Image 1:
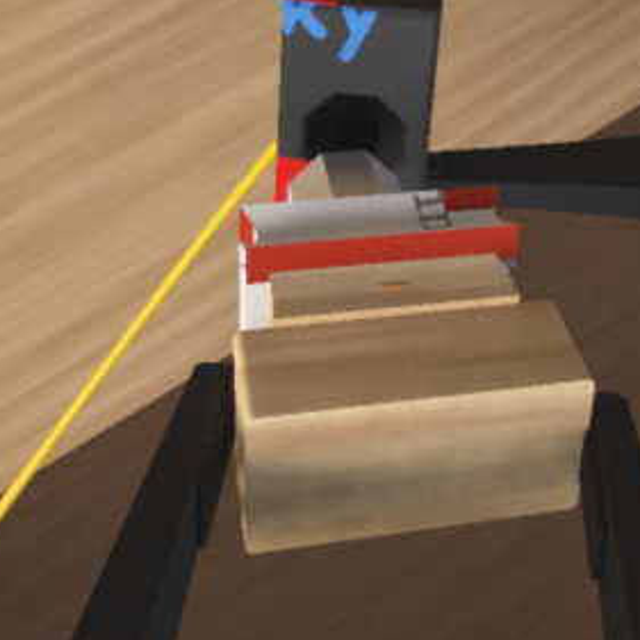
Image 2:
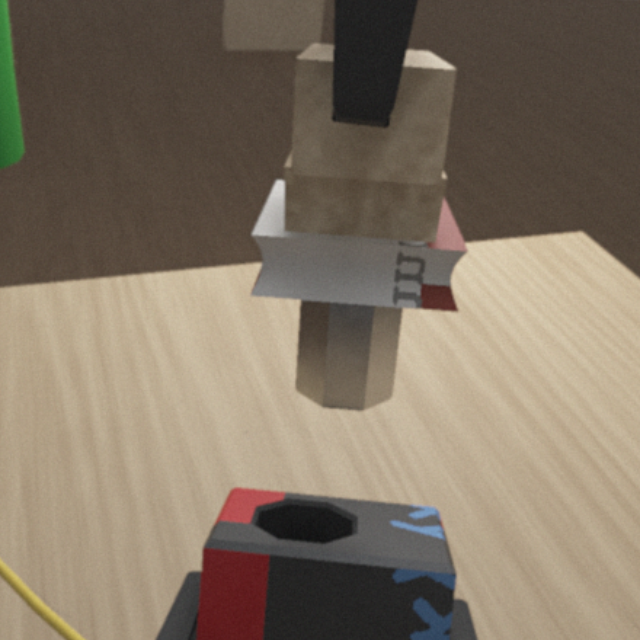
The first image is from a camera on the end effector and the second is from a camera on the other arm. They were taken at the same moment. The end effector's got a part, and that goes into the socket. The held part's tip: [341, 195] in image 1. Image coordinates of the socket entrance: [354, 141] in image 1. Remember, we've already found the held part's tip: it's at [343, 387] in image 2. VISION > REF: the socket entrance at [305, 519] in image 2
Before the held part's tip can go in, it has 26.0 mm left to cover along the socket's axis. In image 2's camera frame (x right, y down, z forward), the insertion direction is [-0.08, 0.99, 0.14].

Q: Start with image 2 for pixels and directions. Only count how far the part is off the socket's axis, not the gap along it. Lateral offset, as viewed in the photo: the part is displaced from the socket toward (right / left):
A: Right

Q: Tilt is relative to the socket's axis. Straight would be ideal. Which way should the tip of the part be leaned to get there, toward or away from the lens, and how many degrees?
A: Toward the lens, 15°

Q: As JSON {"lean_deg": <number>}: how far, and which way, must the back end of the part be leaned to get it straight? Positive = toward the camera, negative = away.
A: {"lean_deg": -15}

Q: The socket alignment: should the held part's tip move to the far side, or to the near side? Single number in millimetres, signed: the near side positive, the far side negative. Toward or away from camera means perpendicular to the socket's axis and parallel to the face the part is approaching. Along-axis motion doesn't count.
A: -0.1
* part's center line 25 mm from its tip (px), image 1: [369, 293]
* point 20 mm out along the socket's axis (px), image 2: [313, 416]
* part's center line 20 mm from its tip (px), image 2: [352, 284]
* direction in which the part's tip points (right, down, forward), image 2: [-0.06, 0.92, 0.39]
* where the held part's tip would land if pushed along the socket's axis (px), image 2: [331, 522]
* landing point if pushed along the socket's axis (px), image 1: [355, 117]
